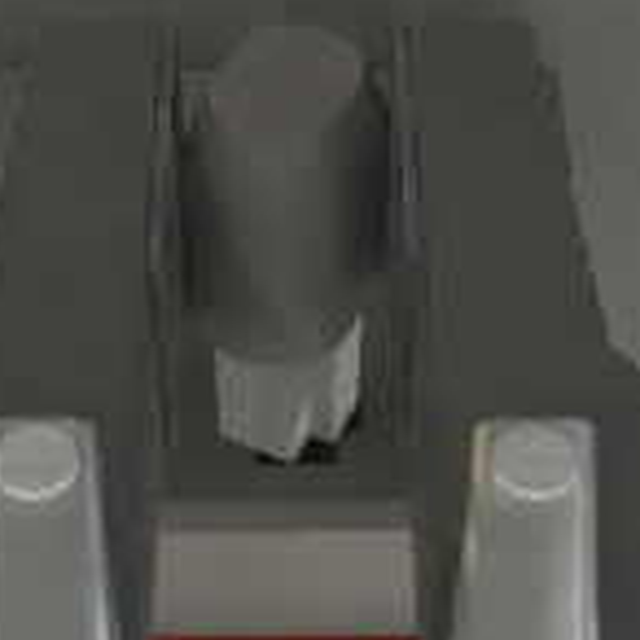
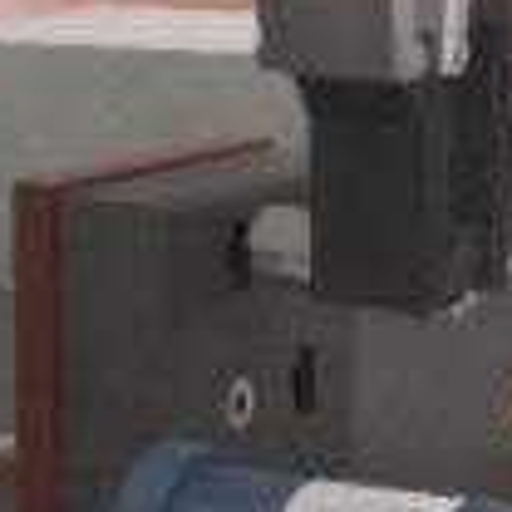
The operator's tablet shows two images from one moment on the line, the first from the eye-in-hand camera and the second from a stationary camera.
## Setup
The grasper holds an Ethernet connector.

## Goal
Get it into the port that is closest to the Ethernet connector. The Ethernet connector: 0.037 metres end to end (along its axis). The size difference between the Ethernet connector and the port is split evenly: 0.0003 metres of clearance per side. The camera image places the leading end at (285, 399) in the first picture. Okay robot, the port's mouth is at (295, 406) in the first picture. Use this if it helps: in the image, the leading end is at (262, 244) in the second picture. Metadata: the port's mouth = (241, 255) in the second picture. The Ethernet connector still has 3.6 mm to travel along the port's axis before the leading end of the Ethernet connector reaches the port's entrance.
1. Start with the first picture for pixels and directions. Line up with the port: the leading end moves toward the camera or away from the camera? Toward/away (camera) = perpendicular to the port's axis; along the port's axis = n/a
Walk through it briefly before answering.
The first picture: leading end at (285, 399), port at (295, 406)
The second picture: leading end at (262, 244), port at (241, 255)
Let g be the gap along the axis, d the offset away from the first picture's camera, and s the offset to the right in the first picture
s ≈ -0.8 mm
In the first picture it looks 0.6 mm out along the axis: 0.6 g + 0.8 d = 0.6
In the second picture it looks 3.4 mm out along the axis: 0.89 g + 0.08 d - 0.46 s = 3.4
Solving: g = 3.6 mm, d = -1.9 mm
Answer: away
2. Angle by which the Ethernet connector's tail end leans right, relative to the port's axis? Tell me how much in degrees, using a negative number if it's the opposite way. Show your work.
Leading end at (285, 399)
30 mm back along its center line: (285, 148)
If it were straight, that would be at (283, 149)
The difference has a component of 2.2 px right
At about 13.84 px/mm, that's 2.2 / 13.84 = 0.2 mm
Its tail end leans asin(0.2 / 30) = 0° that way
Answer: 0
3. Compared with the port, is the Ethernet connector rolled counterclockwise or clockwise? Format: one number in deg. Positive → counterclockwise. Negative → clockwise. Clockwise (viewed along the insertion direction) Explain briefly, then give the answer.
Across its leading end, its midline runs from (239, 381) to (333, 418)
Matched to the port, that would run from (233, 399) to (337, 399)
So it's rolled about 26° clockwise
Answer: -26
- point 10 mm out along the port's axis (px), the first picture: (295, 333)
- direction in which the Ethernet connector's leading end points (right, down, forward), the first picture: [0.00, 0.69, 0.73]
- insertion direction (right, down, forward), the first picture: [0.01, 0.68, 0.73]
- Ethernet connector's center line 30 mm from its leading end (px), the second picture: (425, 262)
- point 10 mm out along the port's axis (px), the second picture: (294, 260)
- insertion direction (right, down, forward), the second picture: [-0.91, -0.16, 0.39]
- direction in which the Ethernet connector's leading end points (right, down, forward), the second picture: [-0.90, -0.17, 0.39]
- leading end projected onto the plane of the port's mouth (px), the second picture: (244, 242)
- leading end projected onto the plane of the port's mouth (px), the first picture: (285, 424)
